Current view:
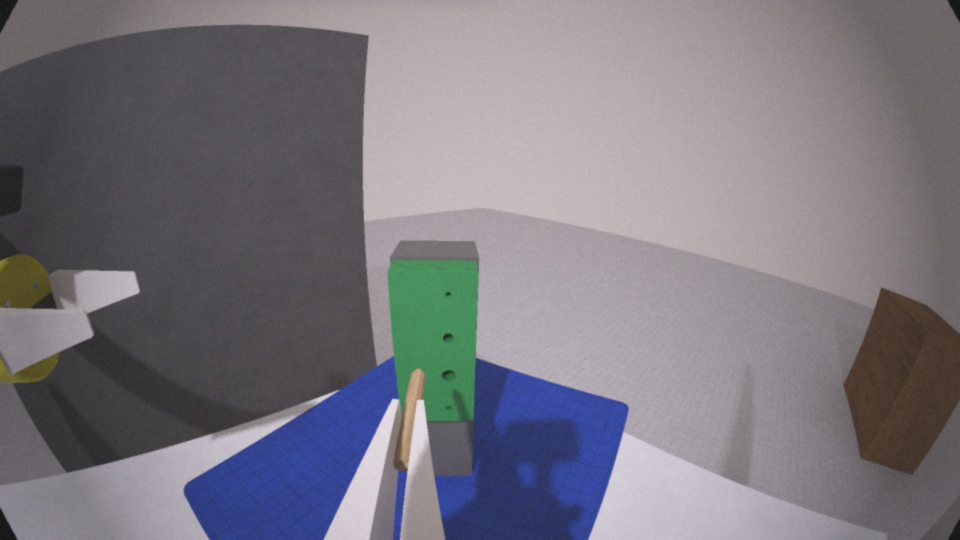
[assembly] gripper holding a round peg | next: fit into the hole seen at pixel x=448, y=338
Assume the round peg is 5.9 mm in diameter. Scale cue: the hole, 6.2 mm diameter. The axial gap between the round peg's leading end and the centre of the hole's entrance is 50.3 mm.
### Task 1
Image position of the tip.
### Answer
(419, 371)

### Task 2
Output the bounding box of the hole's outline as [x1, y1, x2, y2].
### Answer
[442, 333, 453, 342]

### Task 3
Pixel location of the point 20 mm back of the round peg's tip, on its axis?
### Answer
(413, 402)

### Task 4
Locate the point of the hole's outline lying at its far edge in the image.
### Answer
(447, 342)

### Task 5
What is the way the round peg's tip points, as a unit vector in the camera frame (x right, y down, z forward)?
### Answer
[-0.05, -0.32, 0.95]

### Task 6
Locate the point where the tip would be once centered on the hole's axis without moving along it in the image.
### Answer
(448, 395)

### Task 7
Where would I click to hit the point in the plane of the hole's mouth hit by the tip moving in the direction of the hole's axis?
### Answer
(426, 317)

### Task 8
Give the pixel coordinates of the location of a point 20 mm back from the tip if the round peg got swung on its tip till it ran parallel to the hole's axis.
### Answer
(415, 402)

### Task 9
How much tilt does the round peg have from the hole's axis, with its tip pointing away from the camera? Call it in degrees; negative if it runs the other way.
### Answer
0

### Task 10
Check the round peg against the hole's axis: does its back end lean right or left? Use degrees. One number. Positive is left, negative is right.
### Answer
2

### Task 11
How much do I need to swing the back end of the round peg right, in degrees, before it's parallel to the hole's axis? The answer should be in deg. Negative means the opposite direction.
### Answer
2

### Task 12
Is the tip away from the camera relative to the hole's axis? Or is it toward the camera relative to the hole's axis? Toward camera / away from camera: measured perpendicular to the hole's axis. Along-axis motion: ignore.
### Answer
Toward

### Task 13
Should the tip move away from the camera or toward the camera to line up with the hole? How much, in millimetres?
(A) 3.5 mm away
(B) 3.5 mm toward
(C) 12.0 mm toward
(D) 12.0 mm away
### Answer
D

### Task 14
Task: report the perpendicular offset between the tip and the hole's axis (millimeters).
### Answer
17.6
